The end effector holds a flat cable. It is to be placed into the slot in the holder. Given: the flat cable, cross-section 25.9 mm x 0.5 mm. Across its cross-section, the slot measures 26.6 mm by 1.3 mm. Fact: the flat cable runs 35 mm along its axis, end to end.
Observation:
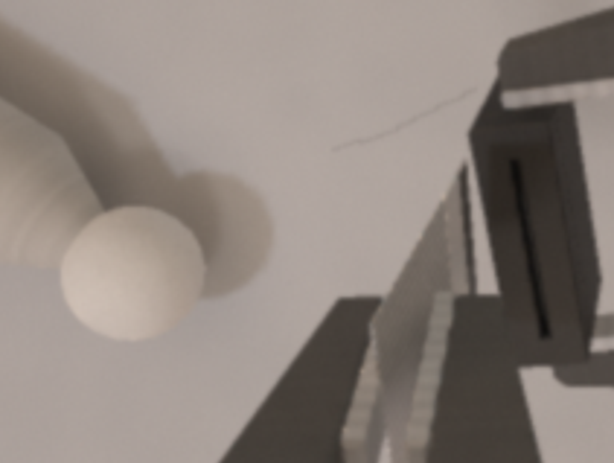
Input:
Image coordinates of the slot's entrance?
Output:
x=530, y=252
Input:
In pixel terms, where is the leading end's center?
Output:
x=472, y=246
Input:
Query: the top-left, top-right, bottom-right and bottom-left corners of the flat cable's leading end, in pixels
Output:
x=463, y=163, x=467, y=163, x=480, y=322, x=476, y=322
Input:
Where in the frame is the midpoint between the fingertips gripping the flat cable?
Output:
x=422, y=316
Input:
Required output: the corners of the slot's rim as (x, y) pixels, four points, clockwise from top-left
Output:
x=508, y=161, x=518, y=160, x=550, y=337, x=541, y=338
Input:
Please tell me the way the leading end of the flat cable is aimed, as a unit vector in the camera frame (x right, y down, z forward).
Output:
[0.17, -0.48, 0.86]
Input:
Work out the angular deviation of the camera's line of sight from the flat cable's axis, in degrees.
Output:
36°
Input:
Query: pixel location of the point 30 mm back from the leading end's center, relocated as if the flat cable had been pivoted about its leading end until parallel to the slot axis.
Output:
x=421, y=373
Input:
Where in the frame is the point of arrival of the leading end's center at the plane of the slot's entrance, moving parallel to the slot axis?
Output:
x=476, y=236
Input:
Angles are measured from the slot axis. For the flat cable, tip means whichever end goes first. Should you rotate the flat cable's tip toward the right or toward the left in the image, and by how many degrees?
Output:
Toward the left, 3°
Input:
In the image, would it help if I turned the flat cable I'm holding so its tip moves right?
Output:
No
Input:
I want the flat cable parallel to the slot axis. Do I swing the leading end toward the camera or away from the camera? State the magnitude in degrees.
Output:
away, 7°
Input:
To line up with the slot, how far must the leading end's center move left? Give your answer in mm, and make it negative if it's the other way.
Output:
-7.5
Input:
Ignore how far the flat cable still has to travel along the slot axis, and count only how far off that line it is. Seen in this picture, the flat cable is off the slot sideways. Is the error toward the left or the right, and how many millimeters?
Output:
Toward the left, 7.5 mm
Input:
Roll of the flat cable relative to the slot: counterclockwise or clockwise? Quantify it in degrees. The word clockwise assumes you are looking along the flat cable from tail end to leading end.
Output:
clockwise, 8°
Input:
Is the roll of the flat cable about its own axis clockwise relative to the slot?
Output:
yes
